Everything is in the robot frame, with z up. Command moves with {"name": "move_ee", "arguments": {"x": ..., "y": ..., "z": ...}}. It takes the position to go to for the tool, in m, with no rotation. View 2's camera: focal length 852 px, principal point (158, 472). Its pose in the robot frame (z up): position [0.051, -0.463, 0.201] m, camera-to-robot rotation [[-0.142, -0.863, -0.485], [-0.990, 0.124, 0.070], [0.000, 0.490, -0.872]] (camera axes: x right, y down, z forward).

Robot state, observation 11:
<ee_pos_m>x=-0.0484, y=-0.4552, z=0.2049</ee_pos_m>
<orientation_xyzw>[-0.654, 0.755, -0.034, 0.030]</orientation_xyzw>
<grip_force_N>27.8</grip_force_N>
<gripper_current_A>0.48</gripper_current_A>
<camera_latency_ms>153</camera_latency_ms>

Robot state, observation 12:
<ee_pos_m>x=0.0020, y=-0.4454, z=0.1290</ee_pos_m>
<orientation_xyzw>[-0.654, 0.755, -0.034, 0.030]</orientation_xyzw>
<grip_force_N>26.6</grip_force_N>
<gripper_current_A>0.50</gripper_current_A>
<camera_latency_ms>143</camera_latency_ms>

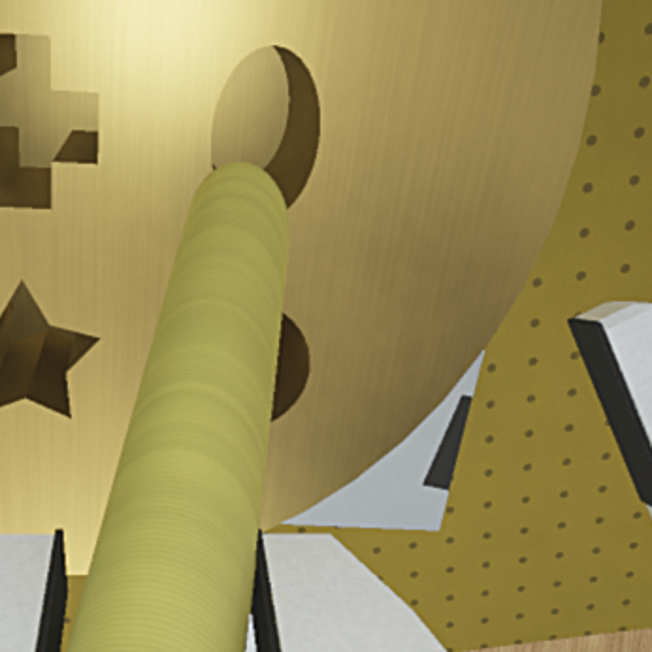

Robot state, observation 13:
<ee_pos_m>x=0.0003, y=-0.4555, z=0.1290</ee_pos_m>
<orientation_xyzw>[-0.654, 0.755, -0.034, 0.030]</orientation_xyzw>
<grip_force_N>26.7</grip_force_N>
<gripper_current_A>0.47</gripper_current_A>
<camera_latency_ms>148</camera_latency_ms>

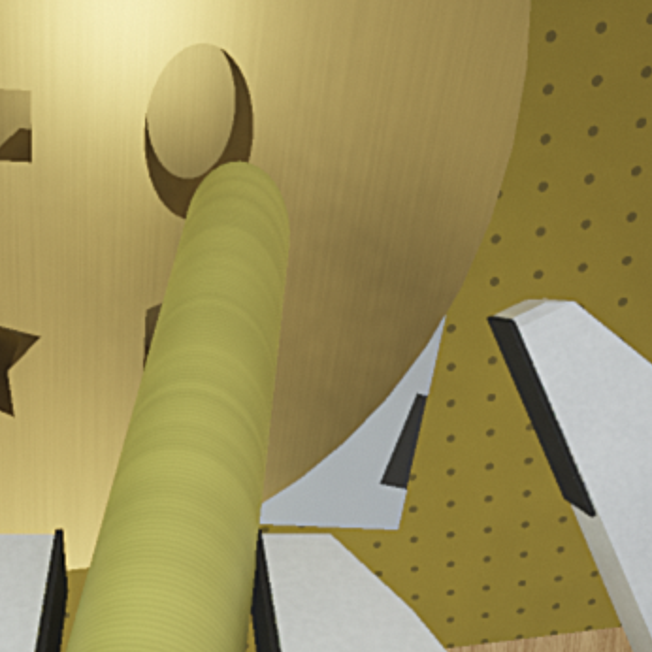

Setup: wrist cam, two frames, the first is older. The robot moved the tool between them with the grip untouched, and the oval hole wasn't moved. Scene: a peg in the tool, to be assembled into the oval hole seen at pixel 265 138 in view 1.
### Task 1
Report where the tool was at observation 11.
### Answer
x=-0.0484, y=-0.4552, z=0.2049
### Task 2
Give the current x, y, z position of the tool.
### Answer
x=0.0003, y=-0.4555, z=0.1290
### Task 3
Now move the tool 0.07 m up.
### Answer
{"name": "move_ee", "arguments": {"x": 0.0003, "y": -0.4555, "z": 0.1990}}
